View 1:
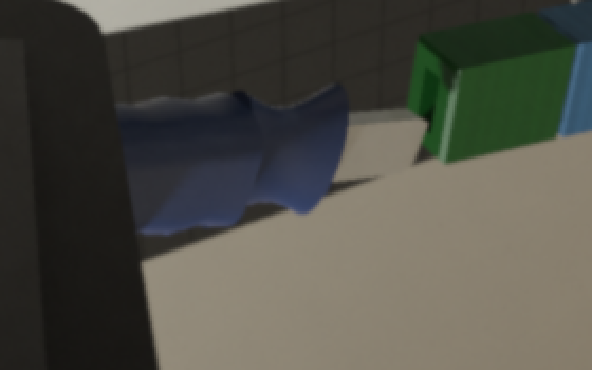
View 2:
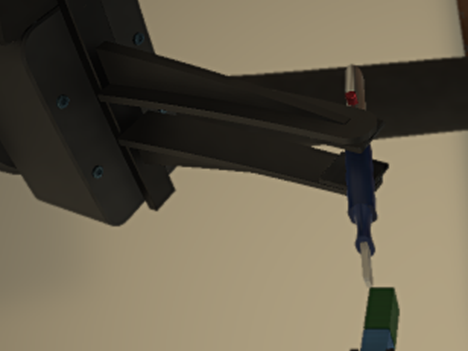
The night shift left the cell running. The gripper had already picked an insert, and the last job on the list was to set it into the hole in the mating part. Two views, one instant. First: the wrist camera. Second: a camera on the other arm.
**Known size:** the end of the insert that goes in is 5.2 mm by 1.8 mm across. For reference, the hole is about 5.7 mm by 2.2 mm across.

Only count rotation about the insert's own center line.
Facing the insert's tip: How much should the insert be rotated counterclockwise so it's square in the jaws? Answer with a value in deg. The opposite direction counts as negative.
-5
